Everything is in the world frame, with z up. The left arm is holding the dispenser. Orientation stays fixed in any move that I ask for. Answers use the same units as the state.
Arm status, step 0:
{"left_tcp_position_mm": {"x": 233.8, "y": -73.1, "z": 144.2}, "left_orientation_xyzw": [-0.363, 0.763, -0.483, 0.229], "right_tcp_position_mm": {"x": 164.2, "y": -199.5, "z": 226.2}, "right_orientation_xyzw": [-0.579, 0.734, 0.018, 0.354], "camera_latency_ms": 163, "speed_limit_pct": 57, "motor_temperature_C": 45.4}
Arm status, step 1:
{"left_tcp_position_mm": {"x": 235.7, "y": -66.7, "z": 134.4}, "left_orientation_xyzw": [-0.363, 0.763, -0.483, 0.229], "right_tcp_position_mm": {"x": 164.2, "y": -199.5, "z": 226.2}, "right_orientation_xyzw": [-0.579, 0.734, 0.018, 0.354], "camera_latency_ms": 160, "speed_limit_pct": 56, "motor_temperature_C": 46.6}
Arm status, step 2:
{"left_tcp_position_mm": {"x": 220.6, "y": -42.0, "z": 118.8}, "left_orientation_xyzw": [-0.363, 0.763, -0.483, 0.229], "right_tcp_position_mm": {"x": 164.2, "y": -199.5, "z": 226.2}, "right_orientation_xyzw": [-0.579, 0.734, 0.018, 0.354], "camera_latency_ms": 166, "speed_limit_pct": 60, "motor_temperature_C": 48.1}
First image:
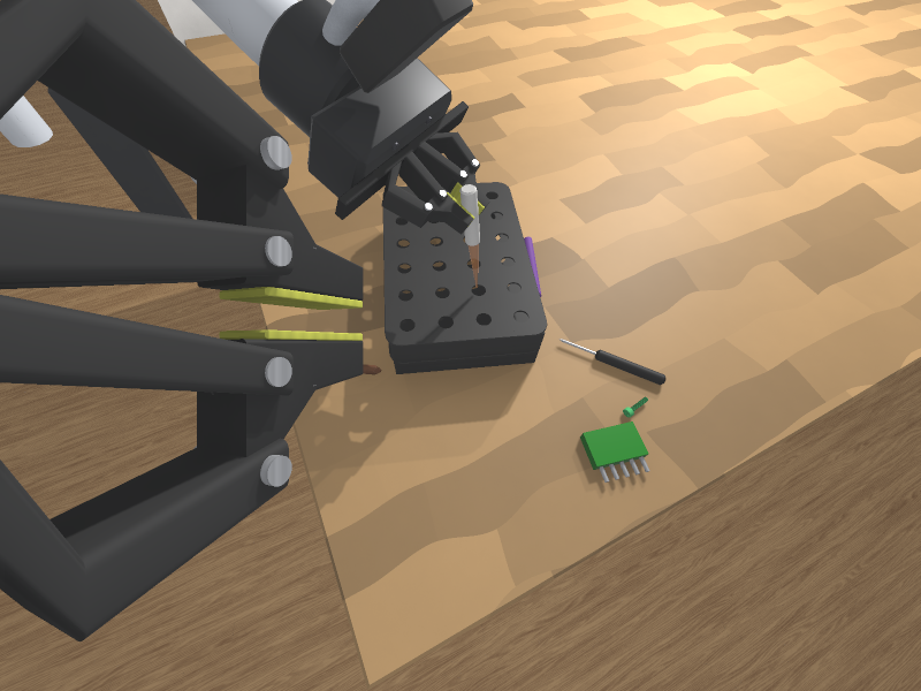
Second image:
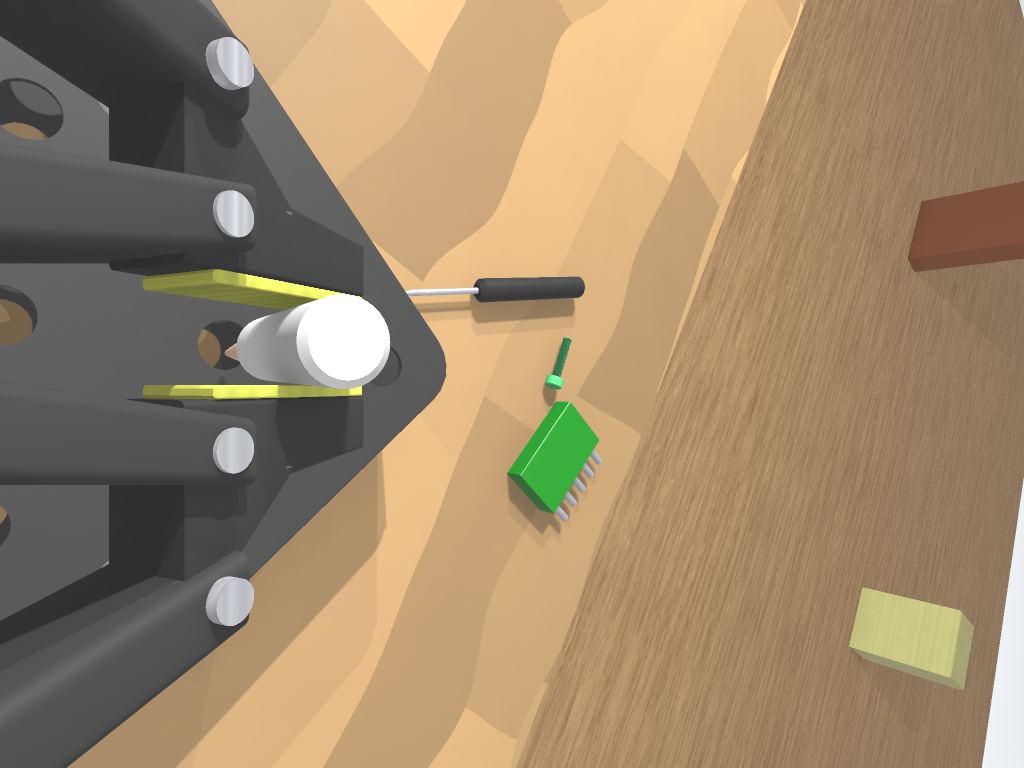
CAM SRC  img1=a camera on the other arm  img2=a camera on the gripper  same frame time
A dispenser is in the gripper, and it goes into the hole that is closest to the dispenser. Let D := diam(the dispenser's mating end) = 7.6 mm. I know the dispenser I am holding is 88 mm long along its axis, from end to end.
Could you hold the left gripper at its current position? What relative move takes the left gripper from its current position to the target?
{"x": 0.0, "y": 0.0, "z": 0.0}
